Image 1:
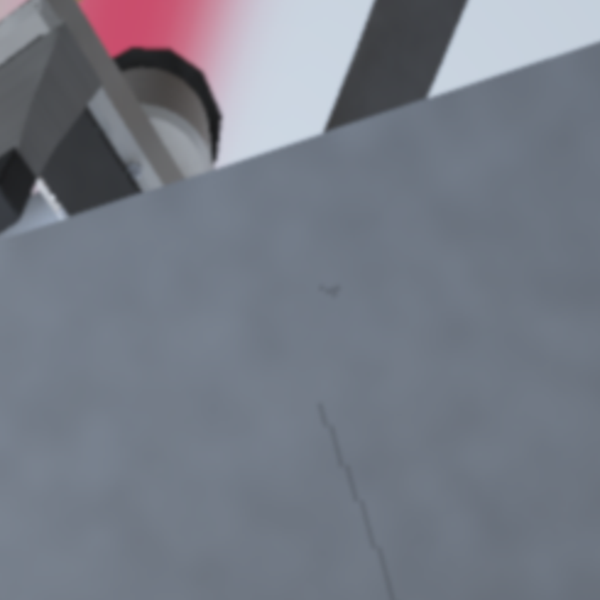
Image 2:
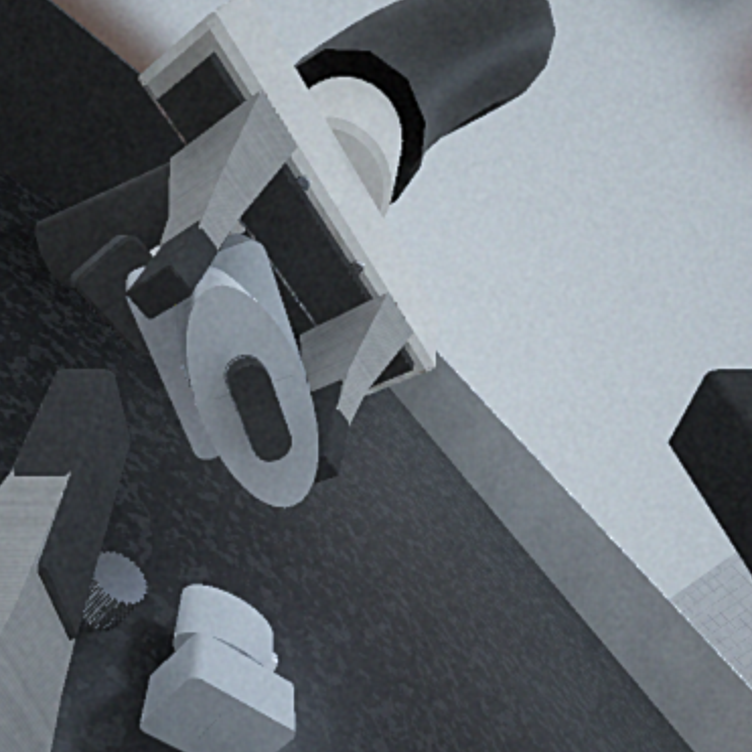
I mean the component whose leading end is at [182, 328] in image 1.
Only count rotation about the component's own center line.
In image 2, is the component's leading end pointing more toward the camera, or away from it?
Toward
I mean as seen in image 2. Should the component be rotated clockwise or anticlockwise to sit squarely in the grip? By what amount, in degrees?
18.0° anticlockwise
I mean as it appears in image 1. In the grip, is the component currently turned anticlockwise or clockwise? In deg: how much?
18.0° anticlockwise
